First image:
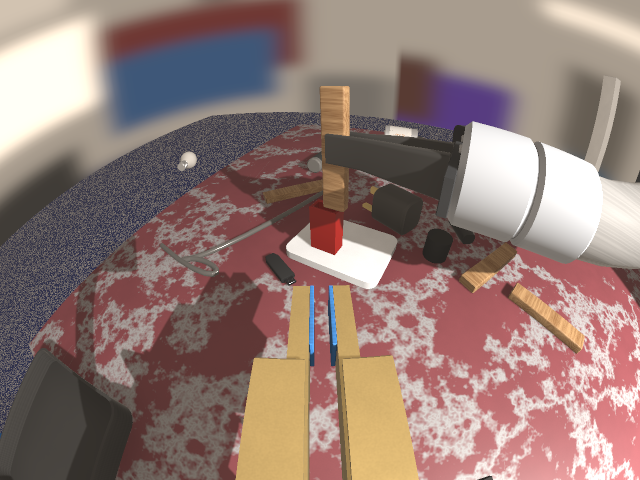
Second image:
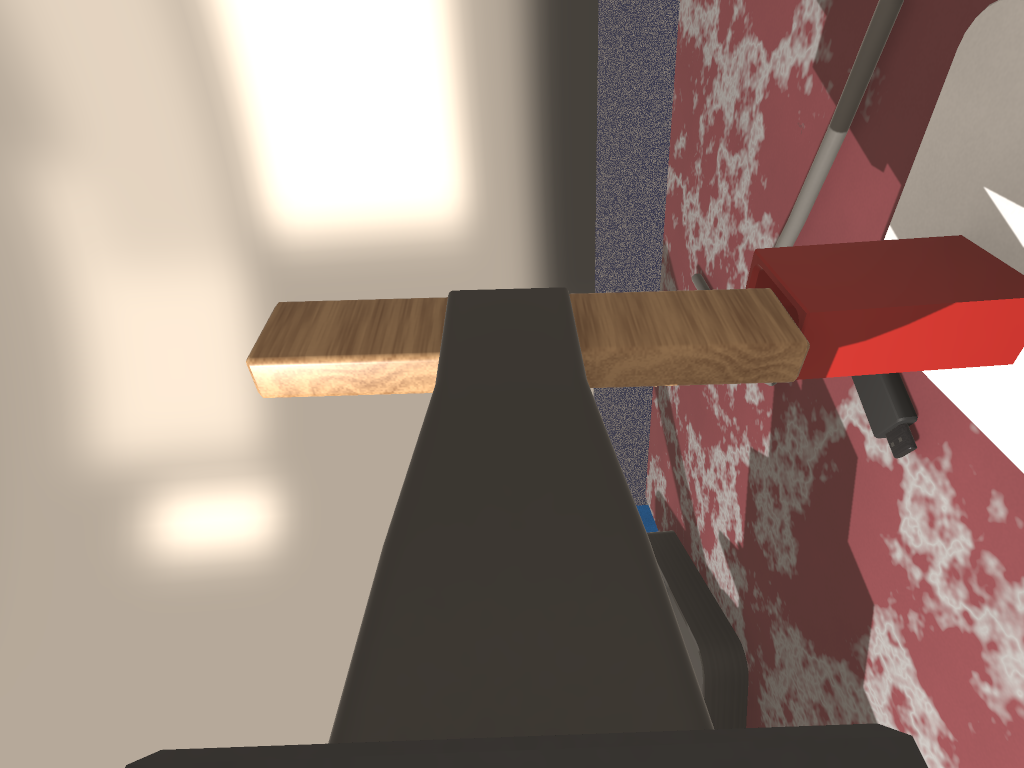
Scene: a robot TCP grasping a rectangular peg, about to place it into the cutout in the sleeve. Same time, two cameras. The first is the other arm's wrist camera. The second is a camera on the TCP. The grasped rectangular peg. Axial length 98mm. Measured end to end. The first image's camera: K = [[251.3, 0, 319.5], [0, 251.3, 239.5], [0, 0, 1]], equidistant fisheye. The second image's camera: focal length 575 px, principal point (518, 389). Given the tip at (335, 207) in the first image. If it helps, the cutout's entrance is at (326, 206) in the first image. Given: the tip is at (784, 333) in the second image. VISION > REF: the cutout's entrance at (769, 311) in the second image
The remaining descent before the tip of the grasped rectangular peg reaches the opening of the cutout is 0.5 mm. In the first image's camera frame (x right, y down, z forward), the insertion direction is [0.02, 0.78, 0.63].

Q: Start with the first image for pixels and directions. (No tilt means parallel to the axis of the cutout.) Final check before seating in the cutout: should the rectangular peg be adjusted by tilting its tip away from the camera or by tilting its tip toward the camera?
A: It should be adjusted by tilting its tip 2.2° away from the camera.

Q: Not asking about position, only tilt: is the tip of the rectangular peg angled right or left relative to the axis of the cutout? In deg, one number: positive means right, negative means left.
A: +1.0

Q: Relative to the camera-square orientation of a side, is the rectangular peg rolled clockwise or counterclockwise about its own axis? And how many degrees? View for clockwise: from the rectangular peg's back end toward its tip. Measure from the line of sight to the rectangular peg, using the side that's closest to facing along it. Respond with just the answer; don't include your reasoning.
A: 28.9 deg clockwise

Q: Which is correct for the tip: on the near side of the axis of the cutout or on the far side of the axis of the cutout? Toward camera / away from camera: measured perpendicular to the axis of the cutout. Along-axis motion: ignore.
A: near side
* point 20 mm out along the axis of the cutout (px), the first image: (326, 184)
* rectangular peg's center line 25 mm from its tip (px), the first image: (335, 180)
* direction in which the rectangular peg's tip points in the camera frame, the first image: [0.03, 0.80, 0.59]
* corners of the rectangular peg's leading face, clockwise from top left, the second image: (773, 291), (810, 344), (797, 378), (762, 323)
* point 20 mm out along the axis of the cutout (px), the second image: (671, 318)
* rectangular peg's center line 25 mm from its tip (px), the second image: (654, 337)
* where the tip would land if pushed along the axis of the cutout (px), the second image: (787, 333)
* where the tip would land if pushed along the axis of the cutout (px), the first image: (335, 208)

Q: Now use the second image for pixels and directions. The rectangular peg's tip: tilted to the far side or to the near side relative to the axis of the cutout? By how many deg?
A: 0.7 deg to the near side

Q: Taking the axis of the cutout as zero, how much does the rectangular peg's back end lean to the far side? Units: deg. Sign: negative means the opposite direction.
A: +0.7
